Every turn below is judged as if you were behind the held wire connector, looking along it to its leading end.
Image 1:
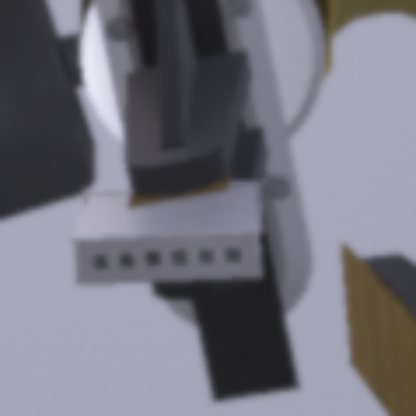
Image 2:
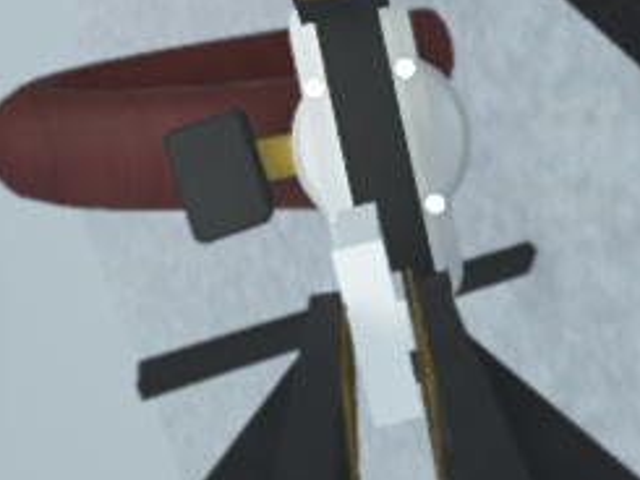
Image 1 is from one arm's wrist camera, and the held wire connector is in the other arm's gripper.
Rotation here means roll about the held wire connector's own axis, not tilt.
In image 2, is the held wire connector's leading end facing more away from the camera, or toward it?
away
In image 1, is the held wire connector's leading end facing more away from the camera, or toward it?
toward
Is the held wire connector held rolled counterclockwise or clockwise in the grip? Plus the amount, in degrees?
counterclockwise, 7°
